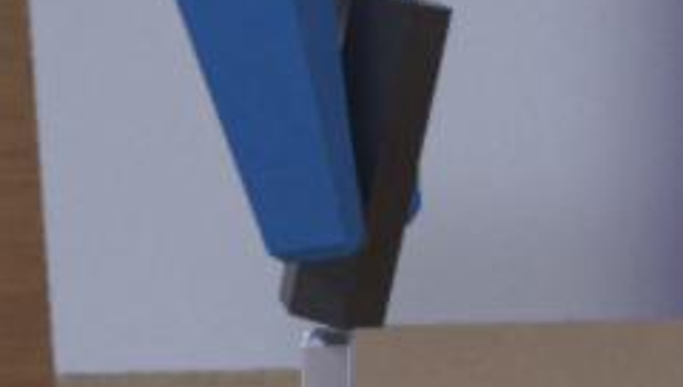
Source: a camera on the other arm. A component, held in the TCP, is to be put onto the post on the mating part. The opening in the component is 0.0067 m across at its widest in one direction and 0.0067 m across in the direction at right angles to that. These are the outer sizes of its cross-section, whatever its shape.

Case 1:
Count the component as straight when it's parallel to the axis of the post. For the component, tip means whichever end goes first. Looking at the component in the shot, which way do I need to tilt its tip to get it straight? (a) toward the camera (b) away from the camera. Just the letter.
a
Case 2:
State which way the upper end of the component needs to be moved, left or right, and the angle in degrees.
Left, 13 degrees
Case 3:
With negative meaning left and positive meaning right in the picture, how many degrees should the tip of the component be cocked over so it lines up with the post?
13°
